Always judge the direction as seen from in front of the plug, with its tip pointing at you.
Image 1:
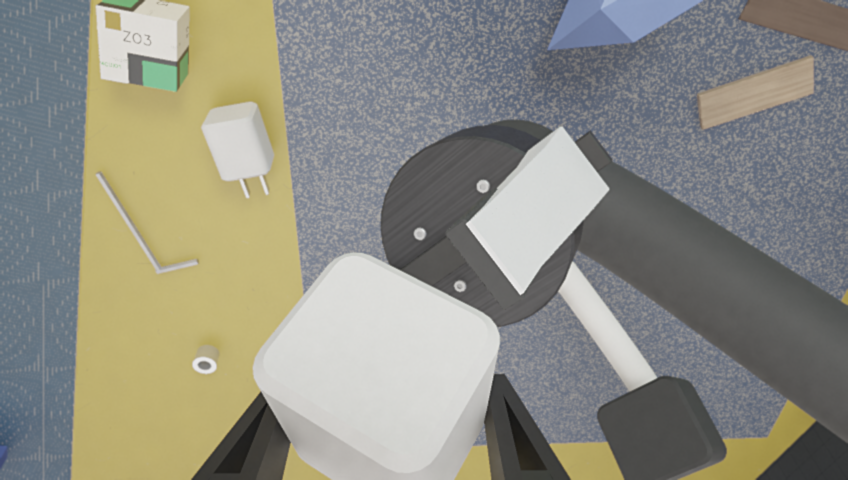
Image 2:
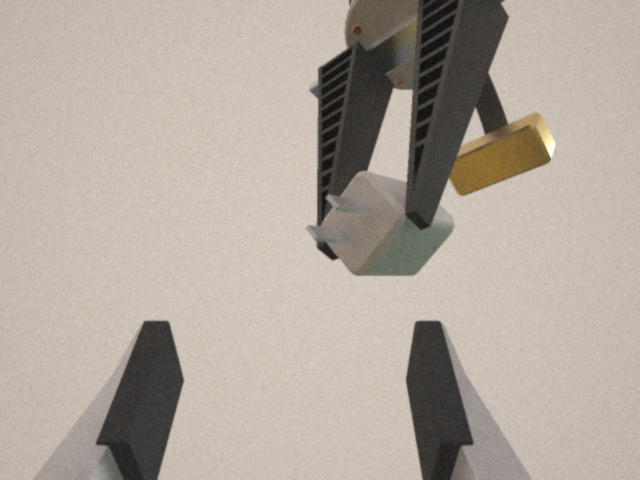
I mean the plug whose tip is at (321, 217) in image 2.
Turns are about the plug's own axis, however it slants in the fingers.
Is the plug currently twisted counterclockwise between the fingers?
Yes

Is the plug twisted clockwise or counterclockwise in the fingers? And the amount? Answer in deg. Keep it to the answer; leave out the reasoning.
Counterclockwise, 31 degrees
